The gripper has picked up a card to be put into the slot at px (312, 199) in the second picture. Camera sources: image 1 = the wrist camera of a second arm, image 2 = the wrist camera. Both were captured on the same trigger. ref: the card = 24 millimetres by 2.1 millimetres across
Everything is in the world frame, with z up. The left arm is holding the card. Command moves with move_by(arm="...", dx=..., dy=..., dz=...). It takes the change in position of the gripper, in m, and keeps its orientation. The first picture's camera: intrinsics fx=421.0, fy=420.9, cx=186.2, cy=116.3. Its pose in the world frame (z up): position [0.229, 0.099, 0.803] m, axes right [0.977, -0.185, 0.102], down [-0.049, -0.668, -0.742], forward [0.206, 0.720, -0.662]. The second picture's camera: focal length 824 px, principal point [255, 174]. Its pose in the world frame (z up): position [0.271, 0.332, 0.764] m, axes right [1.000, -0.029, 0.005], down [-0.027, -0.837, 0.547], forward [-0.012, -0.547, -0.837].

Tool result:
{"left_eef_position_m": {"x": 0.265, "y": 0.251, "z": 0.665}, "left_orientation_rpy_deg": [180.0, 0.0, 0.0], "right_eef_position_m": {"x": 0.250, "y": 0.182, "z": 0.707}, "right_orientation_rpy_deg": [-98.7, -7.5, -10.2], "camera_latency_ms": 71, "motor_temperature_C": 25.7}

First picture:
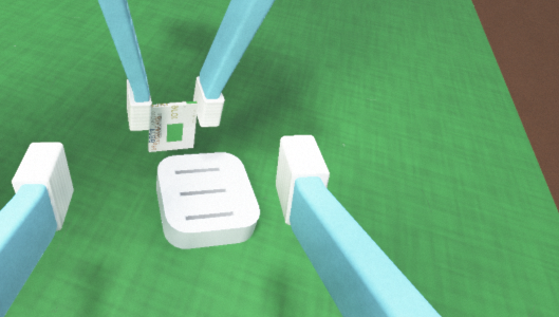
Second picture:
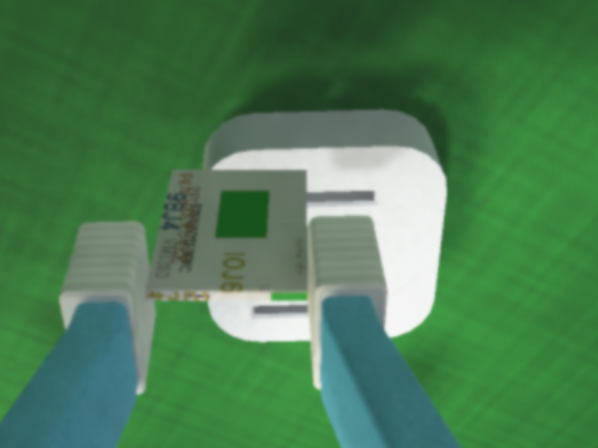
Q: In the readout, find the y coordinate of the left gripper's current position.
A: 0.251

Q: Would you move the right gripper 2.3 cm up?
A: move_by(arm="right", dx=0.000, dy=0.000, dz=0.023)

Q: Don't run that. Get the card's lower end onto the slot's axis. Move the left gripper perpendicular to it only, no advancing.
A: move_by(arm="left", dx=0.014, dy=-0.011, dz=0.000)
